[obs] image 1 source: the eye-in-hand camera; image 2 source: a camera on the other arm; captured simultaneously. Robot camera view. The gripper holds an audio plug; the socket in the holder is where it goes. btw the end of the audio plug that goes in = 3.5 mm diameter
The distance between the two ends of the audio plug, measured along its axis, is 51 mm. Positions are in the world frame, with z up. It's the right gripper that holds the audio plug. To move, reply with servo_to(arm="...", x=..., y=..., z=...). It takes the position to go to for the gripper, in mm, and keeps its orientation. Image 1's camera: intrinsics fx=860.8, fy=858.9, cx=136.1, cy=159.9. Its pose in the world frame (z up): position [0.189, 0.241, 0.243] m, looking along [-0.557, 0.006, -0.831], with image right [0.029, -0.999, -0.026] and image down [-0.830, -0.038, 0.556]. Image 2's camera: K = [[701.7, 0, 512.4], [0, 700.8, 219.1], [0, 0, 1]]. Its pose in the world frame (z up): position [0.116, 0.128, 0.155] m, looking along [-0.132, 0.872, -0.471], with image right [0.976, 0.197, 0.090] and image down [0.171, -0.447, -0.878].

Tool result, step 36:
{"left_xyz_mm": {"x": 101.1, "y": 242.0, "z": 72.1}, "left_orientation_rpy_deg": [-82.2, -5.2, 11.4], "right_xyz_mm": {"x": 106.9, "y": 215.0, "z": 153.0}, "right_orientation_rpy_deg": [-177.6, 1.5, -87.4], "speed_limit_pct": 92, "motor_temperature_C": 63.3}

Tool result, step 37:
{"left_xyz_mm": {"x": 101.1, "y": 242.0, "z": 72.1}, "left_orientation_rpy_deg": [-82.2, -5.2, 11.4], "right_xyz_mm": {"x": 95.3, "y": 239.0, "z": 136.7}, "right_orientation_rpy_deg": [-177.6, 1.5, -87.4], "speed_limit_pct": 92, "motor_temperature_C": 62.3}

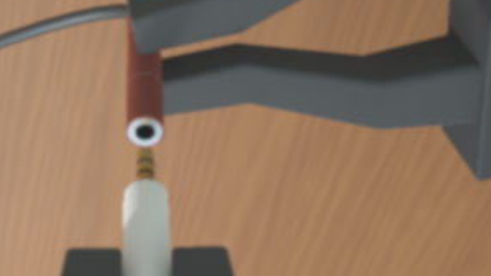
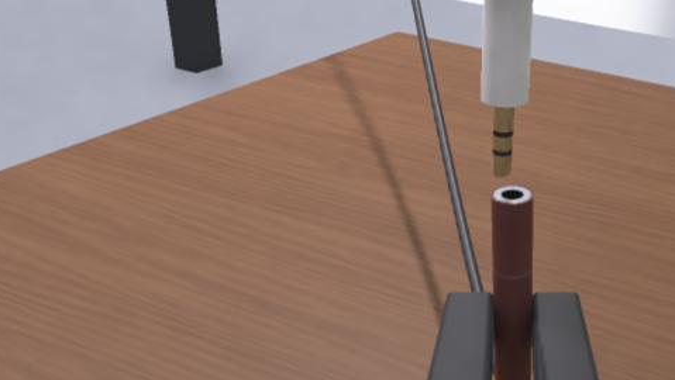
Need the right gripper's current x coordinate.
95.3
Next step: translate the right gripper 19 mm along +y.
servo_to(arm="right", x=95.3, y=258.0, z=136.7)
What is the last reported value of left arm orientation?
[-82.2, -5.2, 11.4]
